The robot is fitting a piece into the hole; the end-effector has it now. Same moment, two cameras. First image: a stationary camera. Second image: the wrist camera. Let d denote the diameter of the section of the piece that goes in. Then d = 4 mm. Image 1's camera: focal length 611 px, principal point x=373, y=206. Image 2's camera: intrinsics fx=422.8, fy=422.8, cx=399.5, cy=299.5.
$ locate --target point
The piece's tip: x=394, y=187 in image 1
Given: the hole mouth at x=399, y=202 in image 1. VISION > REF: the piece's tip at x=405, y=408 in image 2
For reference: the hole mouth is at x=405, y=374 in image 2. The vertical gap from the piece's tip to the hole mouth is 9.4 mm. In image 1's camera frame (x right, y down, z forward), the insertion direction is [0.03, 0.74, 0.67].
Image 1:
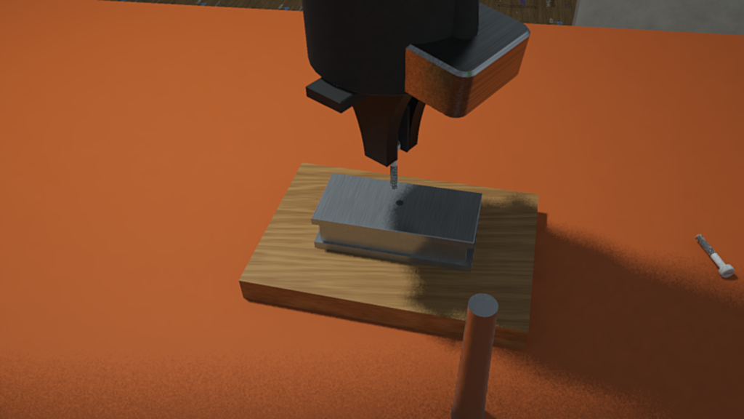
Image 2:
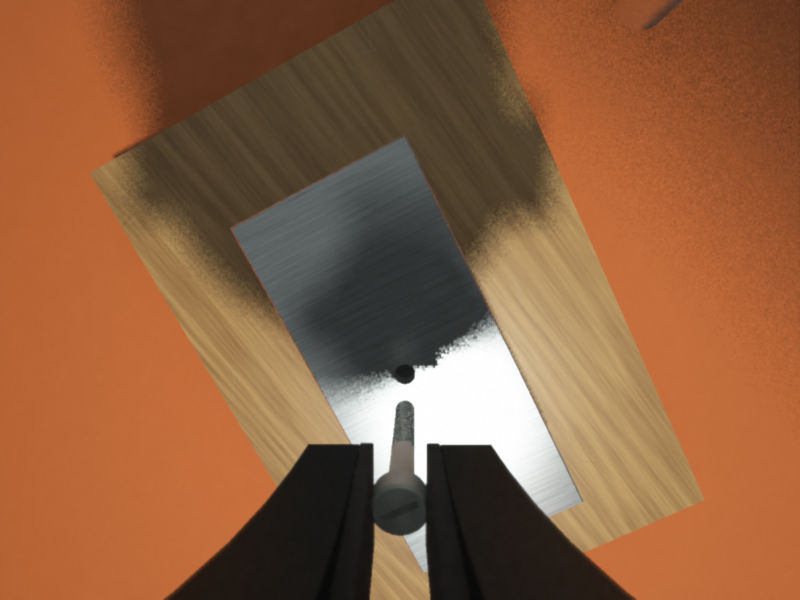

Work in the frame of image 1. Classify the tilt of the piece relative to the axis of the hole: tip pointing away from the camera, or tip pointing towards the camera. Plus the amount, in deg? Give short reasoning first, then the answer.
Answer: If it were straight, the piece would be seen about 50° from end-on
It's seen about 52° from end-on
Its tail end leans 52 - 50 = 2° away from the camera, so its tip points towards the camera
Answer: Towards, 2°

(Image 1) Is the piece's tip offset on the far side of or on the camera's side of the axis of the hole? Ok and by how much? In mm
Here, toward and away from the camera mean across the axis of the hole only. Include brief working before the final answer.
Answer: Image 1: tip at x=394, y=187, hole at x=399, y=202
Image 2: tip at x=405, y=408, hole at x=405, y=374
Let g be the gap along the axis, d the offset away from image 1's camera, and s the offset to the right in image 1
s ≈ -3.0 mm
In image 1 it looks 8.6 mm out along the axis: 0.75 g + 0.67 d = 8.6
In image 2 it looks 0.0 mm across the axis (right is positive): -0.77 d - 0.63 s = 0.0
Solving: g = 9.3 mm, d = 2.5 mm
Answer: Far side, 2.5 mm

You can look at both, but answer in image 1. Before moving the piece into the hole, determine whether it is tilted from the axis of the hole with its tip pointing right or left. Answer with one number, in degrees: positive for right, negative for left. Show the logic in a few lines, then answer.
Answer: Tip at x=394, y=187
10 mm back along its center line: x=393, y=172
If it were straight, that would be at x=394, y=173
The difference has a component of 0.3 px left
At about 1.83 px/mm, that's 0.3 / 1.83 = 0.2 mm
Its tail end leans asin(0.2 / 10) = 1° that way, so its tip points right
Answer: 1
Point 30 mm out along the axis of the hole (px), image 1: x=399, y=160
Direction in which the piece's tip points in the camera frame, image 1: [0.04, 0.77, 0.63]
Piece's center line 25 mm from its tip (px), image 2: x=400, y=488
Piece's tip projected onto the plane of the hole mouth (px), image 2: x=405, y=391
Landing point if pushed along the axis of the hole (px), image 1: x=394, y=200
